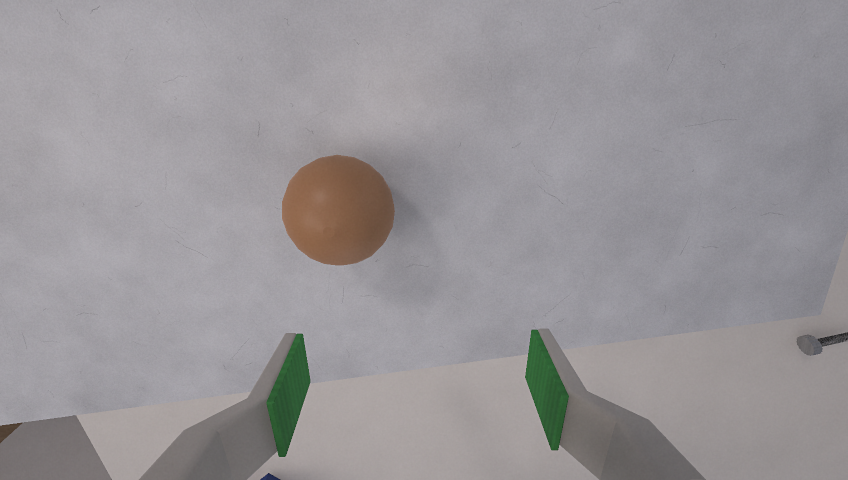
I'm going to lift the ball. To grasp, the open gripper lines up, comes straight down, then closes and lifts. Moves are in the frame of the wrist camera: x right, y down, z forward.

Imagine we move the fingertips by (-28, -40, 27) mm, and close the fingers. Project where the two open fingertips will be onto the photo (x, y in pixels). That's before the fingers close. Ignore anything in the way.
(260, 244) and (445, 241)

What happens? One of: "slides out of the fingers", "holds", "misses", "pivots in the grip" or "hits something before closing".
slides out of the fingers

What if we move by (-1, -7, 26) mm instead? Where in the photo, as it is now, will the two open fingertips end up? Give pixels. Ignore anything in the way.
(323, 322) and (509, 319)

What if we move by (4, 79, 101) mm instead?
(363, 436) and (490, 433)

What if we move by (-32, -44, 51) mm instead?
(274, 236) and (435, 234)

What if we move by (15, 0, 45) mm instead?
(368, 328) and (534, 325)

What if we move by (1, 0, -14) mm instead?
(297, 370) and (542, 366)

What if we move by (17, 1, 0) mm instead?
(353, 360) and (573, 355)

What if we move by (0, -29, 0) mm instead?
(307, 275) and (527, 272)
